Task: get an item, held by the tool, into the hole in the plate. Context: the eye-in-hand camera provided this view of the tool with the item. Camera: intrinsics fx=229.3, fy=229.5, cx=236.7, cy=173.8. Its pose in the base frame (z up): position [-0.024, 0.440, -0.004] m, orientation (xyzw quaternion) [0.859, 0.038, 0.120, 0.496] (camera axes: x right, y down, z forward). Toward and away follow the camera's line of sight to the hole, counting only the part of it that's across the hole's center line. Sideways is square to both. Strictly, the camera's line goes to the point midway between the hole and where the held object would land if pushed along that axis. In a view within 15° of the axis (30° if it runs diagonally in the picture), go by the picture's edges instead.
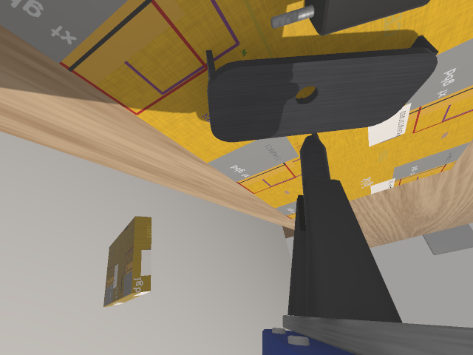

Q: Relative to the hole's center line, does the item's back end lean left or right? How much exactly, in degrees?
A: 11° left
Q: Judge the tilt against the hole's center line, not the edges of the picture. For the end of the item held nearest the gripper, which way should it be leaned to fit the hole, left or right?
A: right
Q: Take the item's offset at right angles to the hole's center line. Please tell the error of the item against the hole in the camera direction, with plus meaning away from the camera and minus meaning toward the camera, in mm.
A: -7 mm
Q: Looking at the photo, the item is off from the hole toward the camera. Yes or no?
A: Yes
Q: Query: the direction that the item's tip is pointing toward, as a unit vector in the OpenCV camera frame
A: [0.07, -0.86, 0.51]
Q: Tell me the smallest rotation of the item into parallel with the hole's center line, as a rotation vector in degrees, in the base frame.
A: [-1, 14, 0]
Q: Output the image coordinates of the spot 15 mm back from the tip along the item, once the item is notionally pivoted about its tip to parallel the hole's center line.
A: [322, 165]
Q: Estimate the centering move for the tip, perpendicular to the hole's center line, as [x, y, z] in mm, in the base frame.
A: [9.4, -1.3, 0.0]
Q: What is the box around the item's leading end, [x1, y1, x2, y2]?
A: [304, 135, 317, 143]
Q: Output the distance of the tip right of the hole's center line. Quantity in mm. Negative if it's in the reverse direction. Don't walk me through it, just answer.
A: -6
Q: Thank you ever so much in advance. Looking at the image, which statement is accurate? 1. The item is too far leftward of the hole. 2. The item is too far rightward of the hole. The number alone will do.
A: 1
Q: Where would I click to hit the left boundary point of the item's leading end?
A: [305, 141]
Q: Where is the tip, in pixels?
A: [311, 139]
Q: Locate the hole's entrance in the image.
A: [306, 95]
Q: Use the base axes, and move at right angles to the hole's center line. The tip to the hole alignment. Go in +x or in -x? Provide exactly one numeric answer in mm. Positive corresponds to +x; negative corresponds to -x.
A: 9
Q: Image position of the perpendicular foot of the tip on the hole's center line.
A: [327, 140]
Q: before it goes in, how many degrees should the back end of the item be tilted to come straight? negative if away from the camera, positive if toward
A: -9°
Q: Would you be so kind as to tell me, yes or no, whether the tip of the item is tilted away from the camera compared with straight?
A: Yes
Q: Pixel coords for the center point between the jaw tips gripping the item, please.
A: [316, 189]
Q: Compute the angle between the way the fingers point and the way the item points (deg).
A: 0
